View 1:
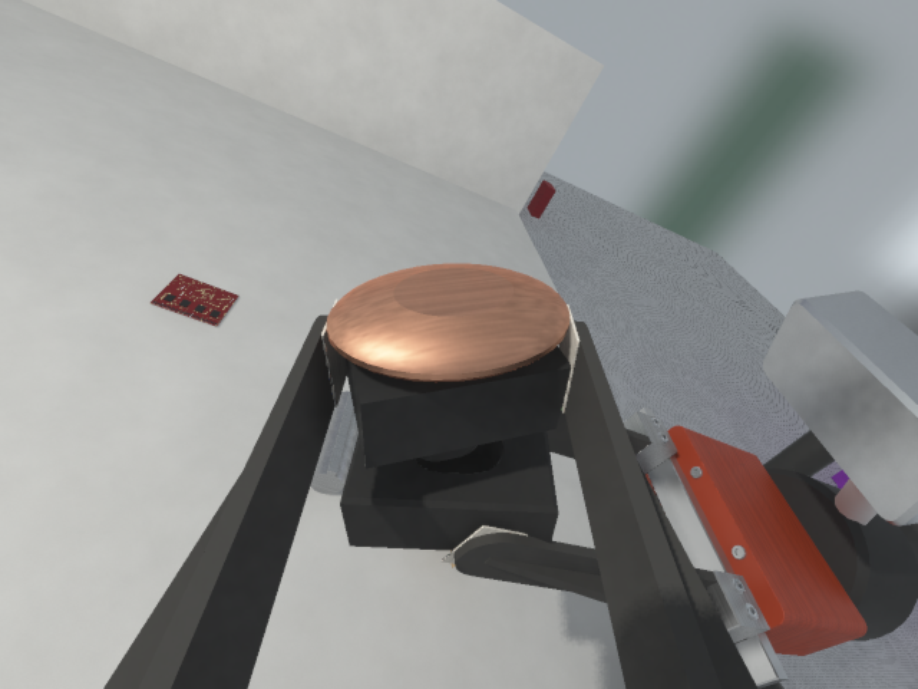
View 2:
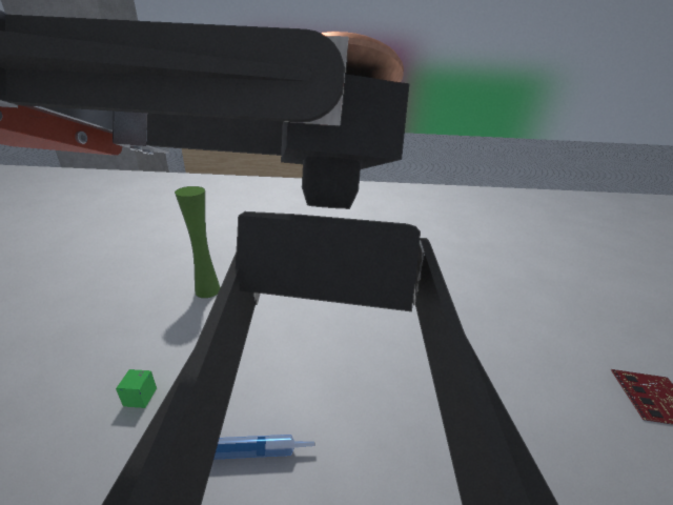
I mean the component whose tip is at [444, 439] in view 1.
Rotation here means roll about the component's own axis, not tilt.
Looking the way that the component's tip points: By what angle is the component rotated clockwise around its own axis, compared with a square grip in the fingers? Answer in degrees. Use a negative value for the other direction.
-19
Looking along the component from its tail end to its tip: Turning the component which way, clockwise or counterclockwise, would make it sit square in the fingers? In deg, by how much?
19 degrees clockwise
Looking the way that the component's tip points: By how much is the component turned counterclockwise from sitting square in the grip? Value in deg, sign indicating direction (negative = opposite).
+19
